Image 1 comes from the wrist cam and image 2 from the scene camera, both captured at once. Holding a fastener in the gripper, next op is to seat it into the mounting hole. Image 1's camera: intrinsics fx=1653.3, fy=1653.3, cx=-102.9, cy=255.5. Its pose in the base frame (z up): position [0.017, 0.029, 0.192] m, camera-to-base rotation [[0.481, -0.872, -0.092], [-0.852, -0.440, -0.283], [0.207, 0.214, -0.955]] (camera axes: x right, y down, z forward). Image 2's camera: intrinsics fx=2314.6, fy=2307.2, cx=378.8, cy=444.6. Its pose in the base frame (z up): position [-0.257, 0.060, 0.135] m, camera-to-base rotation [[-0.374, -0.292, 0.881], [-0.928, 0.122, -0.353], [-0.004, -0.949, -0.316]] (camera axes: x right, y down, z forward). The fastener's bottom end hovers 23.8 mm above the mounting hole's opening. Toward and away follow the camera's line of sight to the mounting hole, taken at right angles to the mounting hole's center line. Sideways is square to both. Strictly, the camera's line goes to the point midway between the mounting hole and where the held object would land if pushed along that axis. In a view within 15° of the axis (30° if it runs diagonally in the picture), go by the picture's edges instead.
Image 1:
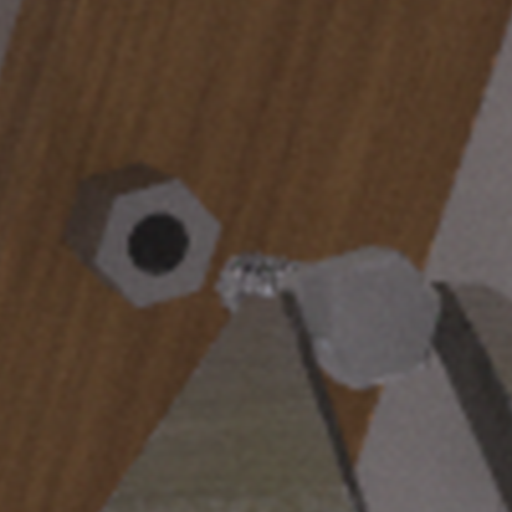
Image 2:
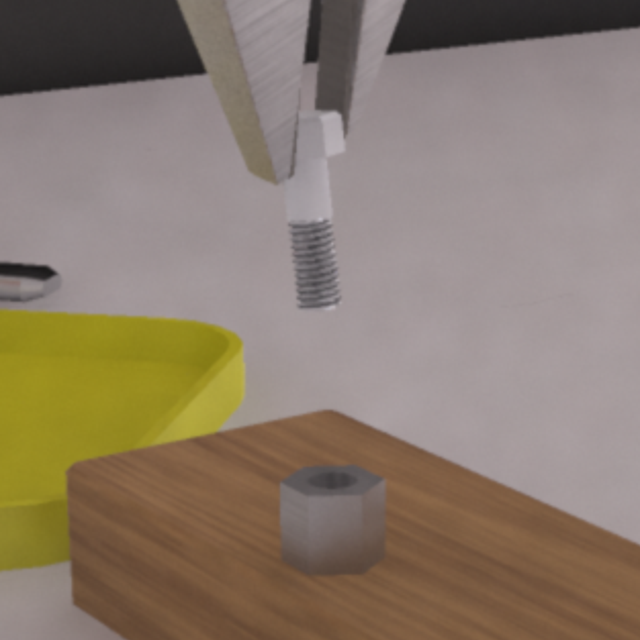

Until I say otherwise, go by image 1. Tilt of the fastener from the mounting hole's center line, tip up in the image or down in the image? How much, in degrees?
6° down
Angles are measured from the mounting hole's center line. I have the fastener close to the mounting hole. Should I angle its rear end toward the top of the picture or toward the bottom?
Bottom
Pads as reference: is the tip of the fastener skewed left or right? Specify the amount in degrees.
15° left
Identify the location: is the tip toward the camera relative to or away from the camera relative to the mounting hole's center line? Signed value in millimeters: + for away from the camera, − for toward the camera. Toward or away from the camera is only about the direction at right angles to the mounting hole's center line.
-1.2
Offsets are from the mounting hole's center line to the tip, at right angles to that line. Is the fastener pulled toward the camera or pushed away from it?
pulled
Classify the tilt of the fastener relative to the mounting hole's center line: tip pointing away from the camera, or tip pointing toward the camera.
away
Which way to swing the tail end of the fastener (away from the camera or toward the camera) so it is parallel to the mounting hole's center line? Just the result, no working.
away
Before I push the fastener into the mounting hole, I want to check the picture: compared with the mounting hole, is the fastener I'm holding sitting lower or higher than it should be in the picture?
higher
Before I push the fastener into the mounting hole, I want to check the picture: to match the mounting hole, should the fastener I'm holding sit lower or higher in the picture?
lower
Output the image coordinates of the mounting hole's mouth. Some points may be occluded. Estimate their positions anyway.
[158, 244]
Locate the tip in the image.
[247, 285]
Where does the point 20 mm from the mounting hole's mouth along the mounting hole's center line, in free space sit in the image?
[236, 289]
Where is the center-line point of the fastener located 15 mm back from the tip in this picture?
[324, 305]
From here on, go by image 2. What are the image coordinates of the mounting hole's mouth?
[332, 480]
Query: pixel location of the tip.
[319, 307]
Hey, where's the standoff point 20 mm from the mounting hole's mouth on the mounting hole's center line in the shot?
[330, 336]
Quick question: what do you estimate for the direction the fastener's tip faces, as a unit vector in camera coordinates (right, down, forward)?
[0.10, 0.97, 0.24]
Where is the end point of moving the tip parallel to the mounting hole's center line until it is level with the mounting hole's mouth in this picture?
[322, 479]
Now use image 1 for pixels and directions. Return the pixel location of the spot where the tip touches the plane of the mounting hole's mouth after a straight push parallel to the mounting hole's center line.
[153, 231]
